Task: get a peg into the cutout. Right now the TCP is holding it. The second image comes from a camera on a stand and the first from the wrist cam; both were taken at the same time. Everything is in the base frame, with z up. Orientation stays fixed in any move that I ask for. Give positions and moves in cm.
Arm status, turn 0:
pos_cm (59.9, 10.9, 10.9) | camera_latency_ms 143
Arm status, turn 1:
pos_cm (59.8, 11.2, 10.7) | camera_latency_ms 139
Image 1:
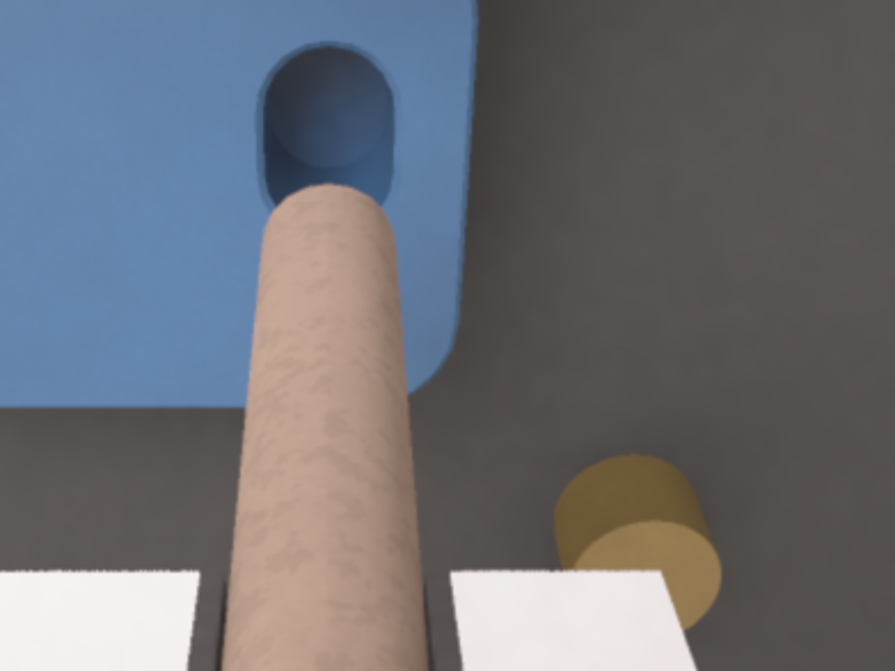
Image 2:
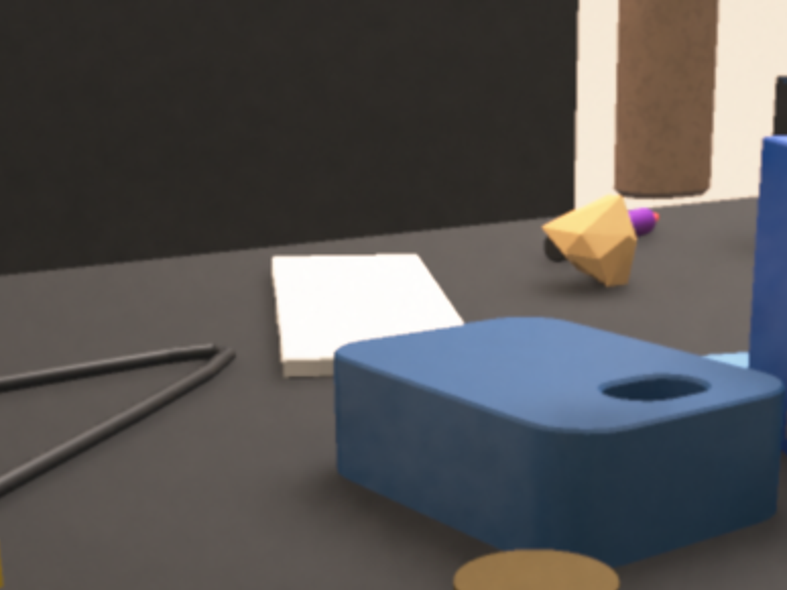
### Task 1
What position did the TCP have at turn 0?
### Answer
(59.9, 10.9, 10.9)
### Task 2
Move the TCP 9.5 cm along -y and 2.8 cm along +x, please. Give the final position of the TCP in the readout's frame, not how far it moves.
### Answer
(62.6, 1.7, 10.7)
